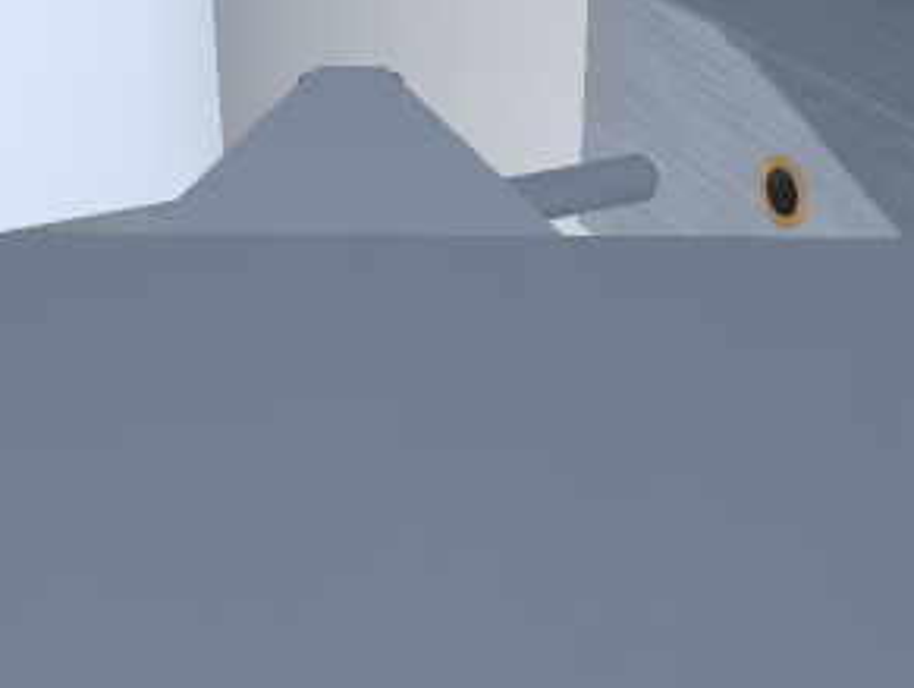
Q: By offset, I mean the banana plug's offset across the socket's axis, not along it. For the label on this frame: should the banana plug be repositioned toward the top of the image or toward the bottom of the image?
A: Bottom
